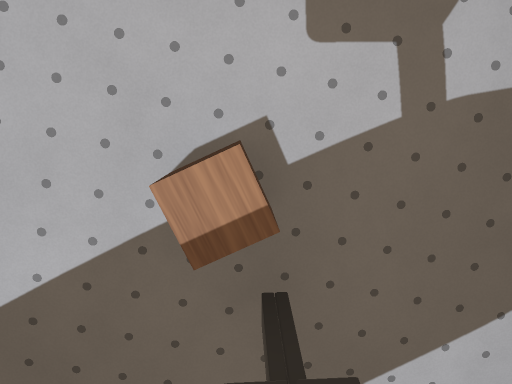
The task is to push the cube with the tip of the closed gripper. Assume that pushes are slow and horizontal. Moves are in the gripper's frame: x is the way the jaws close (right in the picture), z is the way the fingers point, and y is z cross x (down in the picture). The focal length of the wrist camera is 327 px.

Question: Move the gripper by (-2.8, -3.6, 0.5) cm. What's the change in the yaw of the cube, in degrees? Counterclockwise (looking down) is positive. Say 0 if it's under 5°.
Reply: -45

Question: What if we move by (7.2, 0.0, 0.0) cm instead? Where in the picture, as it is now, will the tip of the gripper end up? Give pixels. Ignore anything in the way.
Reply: (467, 299)

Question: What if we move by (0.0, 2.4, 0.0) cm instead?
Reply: (273, 359)
